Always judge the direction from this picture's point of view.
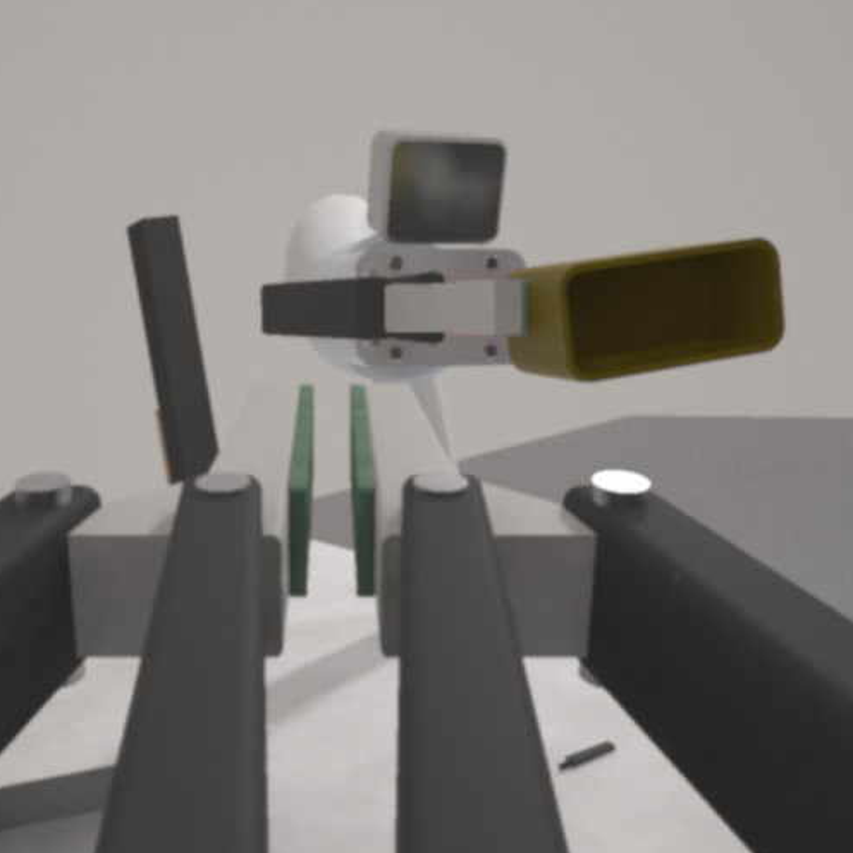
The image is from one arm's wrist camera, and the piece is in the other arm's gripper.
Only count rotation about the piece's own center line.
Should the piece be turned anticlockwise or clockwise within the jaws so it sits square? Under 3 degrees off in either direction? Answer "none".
Clockwise

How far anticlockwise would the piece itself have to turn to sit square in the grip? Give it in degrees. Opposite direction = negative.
-8
